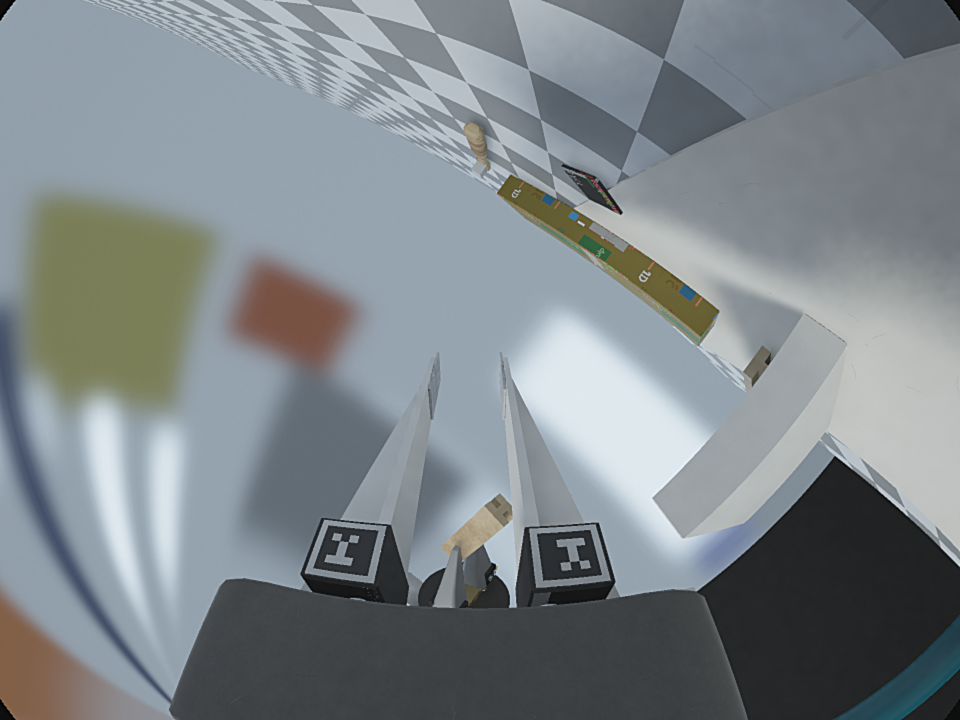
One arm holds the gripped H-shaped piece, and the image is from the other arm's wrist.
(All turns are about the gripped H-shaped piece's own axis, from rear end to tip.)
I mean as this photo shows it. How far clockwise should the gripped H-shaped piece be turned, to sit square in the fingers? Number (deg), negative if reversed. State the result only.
-8.0

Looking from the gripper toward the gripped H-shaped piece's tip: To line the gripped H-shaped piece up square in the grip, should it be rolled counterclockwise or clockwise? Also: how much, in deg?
8.0° clockwise
